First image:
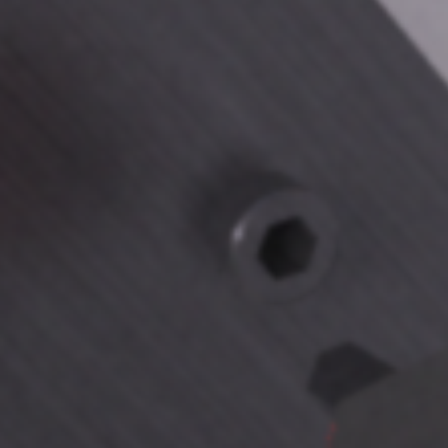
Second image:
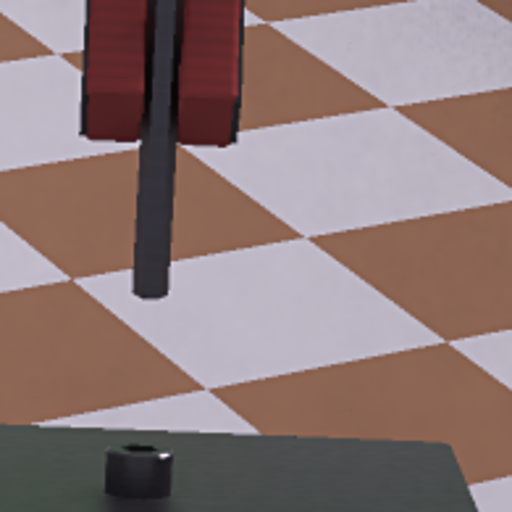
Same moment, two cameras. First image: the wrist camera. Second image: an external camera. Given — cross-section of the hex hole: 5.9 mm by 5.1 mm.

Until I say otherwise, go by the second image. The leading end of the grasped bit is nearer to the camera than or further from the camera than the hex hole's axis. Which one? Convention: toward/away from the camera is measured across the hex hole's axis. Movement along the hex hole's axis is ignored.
further

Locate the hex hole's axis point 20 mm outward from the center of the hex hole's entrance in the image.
[146, 316]

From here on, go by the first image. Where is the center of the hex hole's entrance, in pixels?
[287, 248]

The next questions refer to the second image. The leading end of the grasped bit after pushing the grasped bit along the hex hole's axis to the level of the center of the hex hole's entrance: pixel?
[142, 441]

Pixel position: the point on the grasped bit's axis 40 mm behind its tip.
[164, 32]

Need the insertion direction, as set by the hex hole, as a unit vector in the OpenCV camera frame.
[-0.06, 0.99, 0.14]

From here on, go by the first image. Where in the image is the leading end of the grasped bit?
[337, 375]

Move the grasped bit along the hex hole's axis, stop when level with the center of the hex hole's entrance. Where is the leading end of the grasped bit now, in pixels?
[239, 289]

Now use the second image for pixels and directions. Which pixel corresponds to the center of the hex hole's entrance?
[139, 448]

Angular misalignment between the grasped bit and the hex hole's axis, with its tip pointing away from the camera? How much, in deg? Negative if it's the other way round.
4

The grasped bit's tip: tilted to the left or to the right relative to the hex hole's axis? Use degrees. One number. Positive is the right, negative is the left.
0

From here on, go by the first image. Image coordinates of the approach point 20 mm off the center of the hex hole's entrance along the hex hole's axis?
[377, 319]

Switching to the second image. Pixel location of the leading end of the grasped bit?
[150, 295]
